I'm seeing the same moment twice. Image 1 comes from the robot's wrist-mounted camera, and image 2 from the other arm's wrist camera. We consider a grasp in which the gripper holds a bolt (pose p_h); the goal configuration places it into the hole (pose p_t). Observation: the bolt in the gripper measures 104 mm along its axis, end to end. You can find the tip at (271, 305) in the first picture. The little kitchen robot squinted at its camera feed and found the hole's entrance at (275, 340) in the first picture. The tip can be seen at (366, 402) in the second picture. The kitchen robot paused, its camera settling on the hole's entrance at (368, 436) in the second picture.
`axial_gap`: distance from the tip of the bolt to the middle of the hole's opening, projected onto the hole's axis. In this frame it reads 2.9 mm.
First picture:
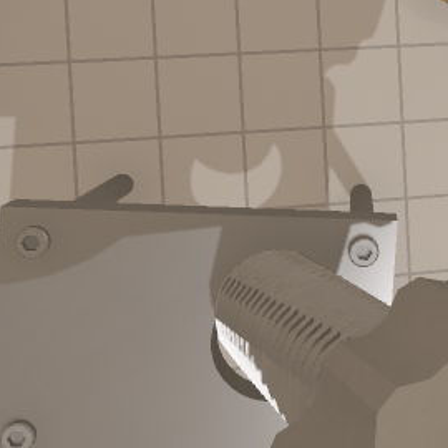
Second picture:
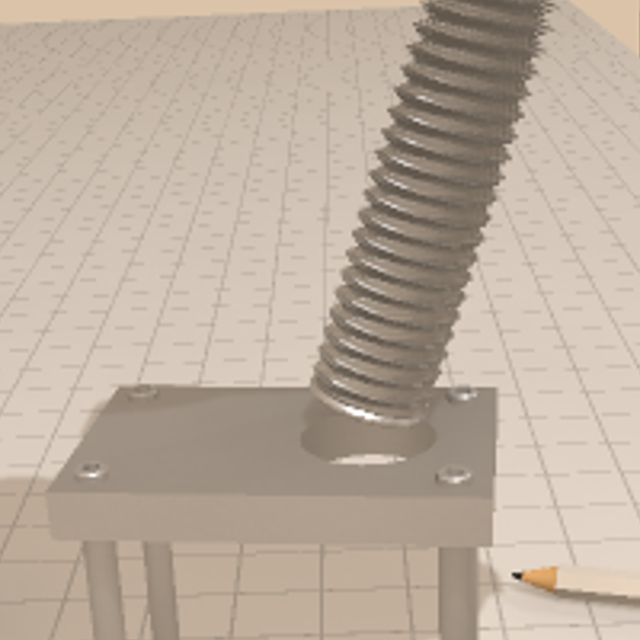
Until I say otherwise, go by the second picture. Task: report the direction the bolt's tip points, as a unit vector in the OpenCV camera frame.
[-0.27, 0.90, 0.35]
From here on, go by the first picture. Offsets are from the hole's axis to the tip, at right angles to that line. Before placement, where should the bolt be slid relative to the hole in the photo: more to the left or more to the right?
It should be slid more to the right.
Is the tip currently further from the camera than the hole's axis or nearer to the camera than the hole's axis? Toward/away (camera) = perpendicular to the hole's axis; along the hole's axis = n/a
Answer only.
nearer
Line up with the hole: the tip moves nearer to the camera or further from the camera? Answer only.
further
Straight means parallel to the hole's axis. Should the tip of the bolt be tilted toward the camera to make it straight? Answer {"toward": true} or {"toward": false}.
{"toward": true}
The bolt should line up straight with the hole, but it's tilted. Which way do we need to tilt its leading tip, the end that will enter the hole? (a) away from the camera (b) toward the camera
b
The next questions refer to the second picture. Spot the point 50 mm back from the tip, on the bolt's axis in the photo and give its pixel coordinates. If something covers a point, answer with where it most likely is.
(461, 94)
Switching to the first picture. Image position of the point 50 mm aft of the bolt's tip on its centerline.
(368, 387)
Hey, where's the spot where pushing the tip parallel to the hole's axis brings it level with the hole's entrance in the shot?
(273, 300)
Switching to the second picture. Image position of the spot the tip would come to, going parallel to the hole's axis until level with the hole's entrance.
(367, 420)
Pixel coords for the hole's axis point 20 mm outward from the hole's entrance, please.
(364, 313)
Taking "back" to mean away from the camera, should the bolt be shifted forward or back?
forward
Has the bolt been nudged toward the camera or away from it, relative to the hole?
Away from it
